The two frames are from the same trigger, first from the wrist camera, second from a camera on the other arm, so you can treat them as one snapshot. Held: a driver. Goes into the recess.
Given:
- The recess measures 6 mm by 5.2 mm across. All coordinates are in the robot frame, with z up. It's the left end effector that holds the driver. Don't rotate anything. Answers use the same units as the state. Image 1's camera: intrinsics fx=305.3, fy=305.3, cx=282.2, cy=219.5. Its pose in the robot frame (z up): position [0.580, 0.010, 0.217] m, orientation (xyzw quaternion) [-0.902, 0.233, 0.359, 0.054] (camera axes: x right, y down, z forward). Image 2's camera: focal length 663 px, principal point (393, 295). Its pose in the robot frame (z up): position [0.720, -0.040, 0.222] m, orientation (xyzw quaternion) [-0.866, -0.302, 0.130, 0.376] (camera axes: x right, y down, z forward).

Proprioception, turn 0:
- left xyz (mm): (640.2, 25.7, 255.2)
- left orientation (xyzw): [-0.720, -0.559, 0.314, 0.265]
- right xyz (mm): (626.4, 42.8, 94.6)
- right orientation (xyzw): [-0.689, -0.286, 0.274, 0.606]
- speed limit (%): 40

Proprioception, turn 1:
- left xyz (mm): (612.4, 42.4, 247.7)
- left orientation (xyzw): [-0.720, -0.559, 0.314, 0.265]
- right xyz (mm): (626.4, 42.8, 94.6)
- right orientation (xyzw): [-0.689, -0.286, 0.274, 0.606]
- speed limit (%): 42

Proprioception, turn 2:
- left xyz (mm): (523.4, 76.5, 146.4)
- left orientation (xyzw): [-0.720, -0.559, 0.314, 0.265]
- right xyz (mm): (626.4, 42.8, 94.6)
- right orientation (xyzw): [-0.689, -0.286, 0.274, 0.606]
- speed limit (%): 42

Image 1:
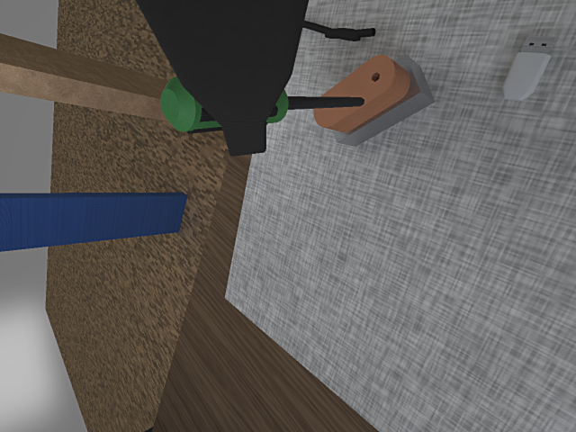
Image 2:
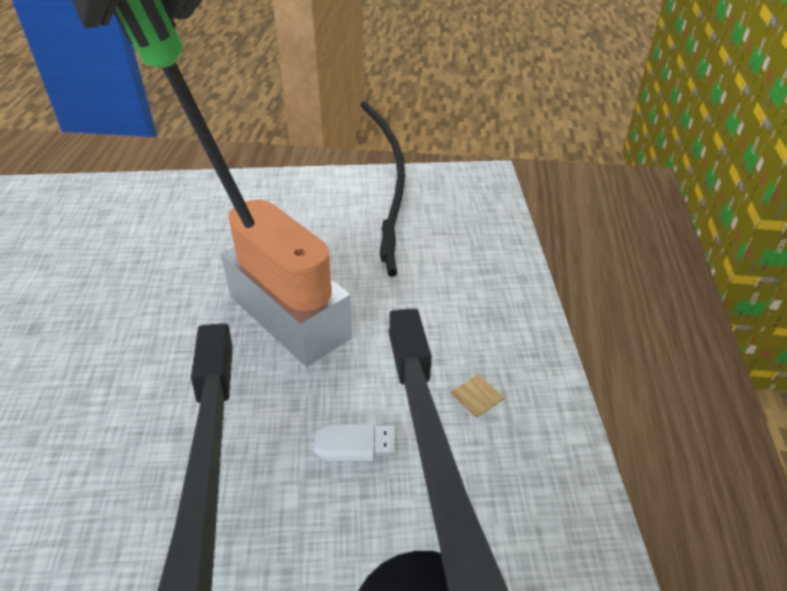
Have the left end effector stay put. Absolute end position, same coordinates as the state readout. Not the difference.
(523.4, 76.5, 146.4)
